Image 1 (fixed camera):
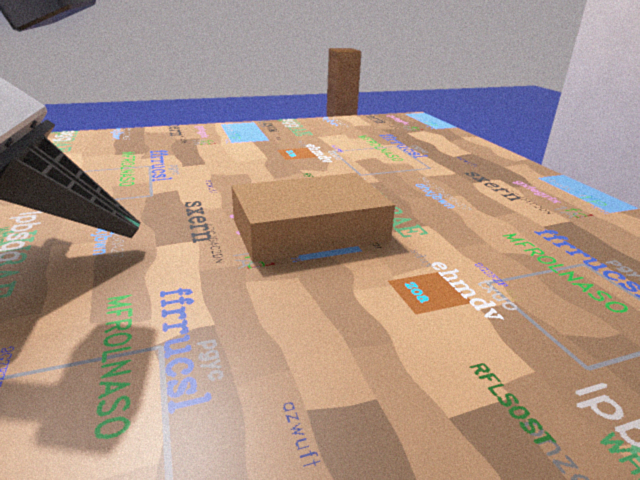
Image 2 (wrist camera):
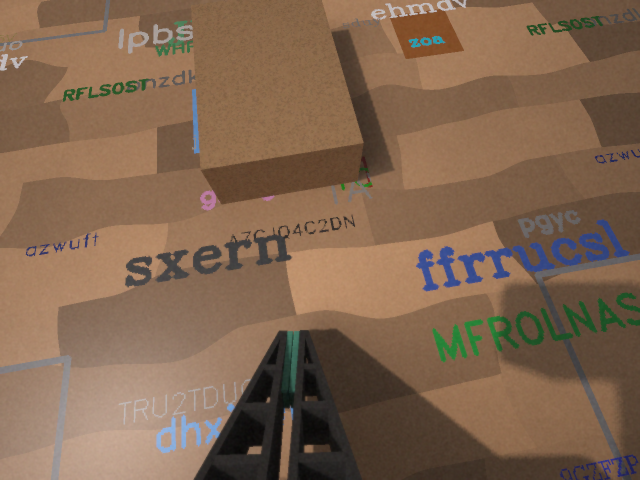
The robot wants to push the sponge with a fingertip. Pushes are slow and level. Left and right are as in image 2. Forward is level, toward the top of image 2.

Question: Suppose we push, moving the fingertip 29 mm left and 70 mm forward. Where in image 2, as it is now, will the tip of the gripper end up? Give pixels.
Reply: (228, 160)

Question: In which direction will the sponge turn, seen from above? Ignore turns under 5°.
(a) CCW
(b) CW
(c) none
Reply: b
